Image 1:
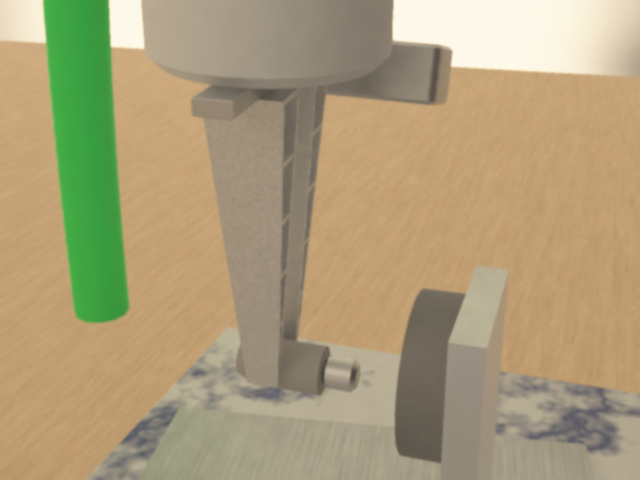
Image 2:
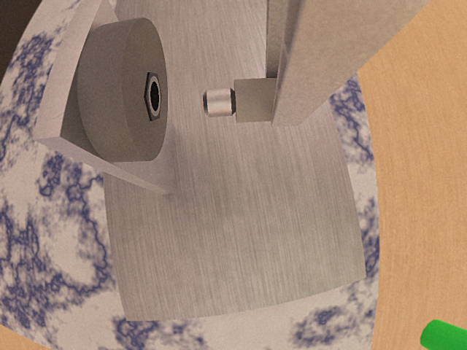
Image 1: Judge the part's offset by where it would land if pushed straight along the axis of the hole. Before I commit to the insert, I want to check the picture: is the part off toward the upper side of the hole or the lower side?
It's off toward the lower side in the picture.
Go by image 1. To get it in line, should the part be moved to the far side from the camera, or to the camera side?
To the camera side, 4.8 mm.
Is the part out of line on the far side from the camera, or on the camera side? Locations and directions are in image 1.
On the far side from the camera, 4.8 mm.
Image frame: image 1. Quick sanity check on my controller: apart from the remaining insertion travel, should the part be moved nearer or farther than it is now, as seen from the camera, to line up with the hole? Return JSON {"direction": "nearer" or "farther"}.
{"direction": "nearer"}
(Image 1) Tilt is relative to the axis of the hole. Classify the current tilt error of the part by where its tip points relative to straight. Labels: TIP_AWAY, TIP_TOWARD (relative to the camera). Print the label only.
TIP_AWAY
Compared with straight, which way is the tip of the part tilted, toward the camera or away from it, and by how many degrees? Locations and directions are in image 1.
Away from the camera, 3°
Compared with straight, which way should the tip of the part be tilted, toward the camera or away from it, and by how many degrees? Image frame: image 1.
Toward the camera, 3°
